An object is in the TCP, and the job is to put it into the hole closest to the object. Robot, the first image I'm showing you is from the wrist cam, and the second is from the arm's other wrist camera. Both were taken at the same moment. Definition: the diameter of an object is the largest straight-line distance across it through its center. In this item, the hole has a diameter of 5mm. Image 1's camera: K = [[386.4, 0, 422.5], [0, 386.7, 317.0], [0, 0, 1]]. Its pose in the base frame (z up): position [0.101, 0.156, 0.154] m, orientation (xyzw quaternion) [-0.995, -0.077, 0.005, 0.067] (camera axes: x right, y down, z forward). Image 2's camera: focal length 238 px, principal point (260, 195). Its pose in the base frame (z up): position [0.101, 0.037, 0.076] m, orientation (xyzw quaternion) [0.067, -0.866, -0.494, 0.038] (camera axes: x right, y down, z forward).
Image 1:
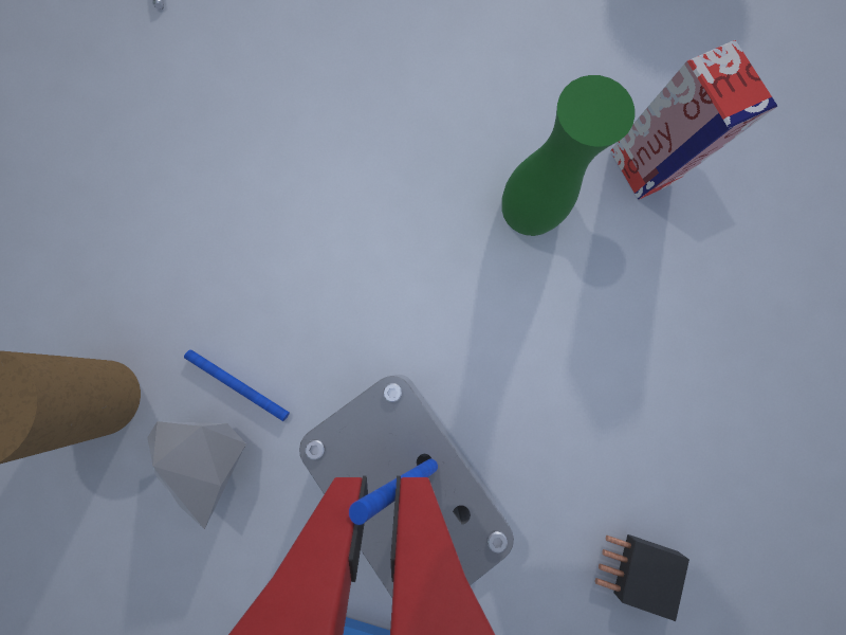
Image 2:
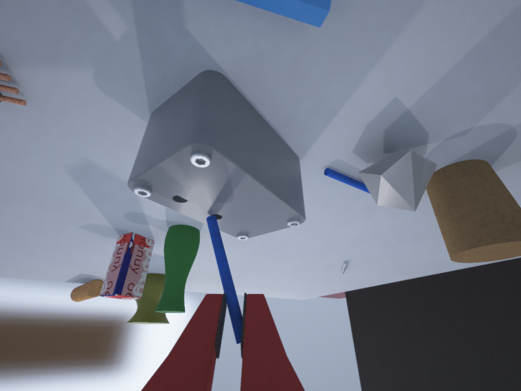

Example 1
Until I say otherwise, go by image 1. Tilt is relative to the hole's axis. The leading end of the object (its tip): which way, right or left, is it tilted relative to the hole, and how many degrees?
Right, 18°
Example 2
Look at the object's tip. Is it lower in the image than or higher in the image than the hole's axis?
lower
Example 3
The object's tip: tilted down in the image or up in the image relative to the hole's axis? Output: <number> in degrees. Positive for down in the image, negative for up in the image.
2
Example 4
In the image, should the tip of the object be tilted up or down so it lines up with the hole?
up
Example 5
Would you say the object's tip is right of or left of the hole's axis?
right
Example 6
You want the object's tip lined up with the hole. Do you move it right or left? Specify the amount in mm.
left, 2.0 mm
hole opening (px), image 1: (424, 462)
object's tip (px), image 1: (431, 466)
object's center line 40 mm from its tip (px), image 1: (372, 503)
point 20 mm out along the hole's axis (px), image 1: (424, 481)
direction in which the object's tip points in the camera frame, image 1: [0.32, 0.17, 0.93]
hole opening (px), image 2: (216, 216)
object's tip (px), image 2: (211, 217)
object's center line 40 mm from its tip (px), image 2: (237, 321)
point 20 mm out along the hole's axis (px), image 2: (211, 265)
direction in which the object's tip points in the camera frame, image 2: [-0.32, -0.84, 0.45]
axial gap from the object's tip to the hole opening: 0.8 mm
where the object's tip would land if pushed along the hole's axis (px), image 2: (211, 216)
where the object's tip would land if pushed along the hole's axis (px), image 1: (431, 465)
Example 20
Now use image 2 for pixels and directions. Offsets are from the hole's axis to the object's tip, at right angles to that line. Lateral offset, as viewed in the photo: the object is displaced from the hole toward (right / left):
Left
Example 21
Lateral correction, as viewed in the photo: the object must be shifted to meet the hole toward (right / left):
Right
